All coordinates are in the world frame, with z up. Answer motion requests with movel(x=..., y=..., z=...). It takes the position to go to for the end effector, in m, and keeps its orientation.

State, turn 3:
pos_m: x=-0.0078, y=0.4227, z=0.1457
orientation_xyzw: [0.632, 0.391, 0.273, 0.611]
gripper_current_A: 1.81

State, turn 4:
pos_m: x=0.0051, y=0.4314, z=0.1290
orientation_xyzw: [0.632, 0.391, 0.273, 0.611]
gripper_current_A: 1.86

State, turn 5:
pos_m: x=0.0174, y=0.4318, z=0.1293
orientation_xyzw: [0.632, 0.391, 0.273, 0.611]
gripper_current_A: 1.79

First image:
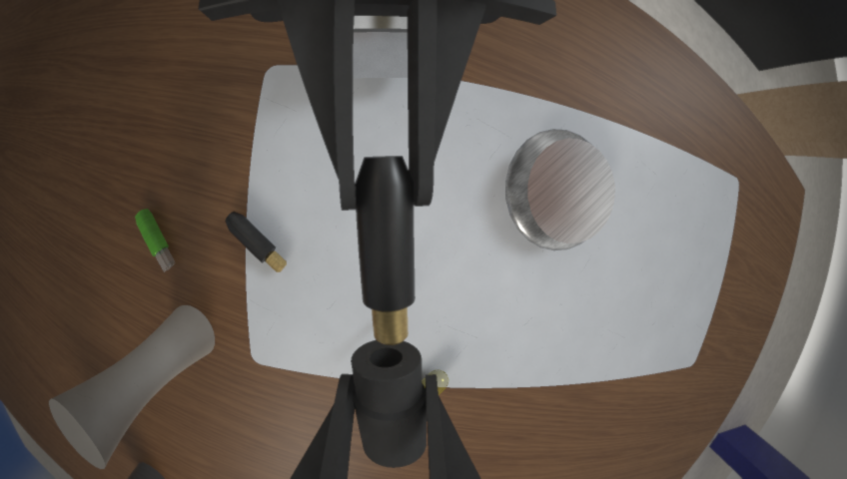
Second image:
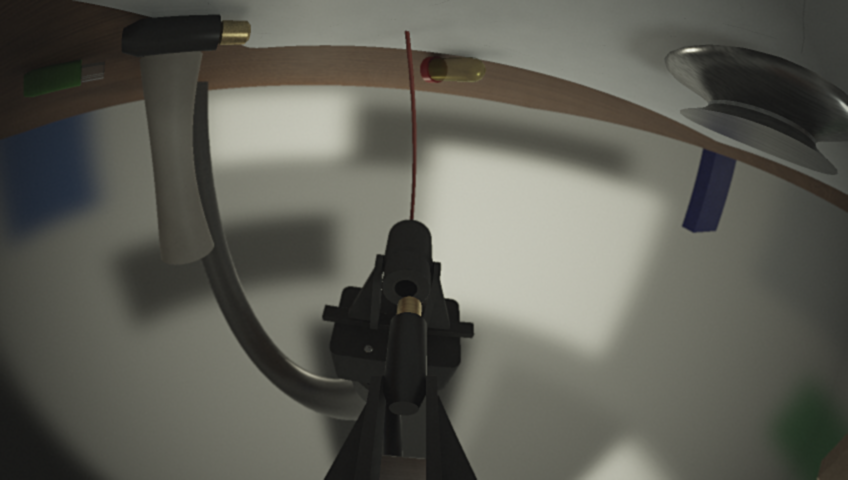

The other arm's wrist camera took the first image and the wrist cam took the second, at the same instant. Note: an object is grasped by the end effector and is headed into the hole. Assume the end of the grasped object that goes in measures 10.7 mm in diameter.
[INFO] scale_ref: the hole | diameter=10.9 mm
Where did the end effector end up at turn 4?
x=0.0051, y=0.4314, z=0.1290
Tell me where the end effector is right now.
x=0.0174, y=0.4318, z=0.1293
